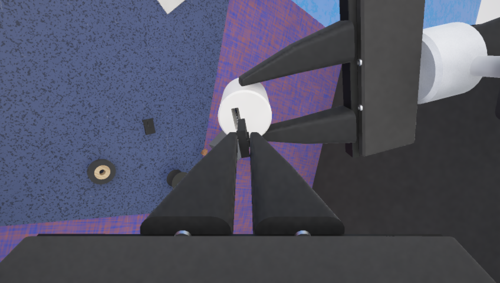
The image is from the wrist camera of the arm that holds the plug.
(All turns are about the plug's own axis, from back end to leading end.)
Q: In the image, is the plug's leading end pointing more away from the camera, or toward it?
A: away
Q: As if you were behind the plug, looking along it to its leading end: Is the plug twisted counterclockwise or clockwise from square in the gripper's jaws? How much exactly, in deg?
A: counterclockwise, 10 deg
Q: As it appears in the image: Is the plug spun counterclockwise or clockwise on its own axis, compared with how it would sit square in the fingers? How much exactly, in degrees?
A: counterclockwise, 10 deg
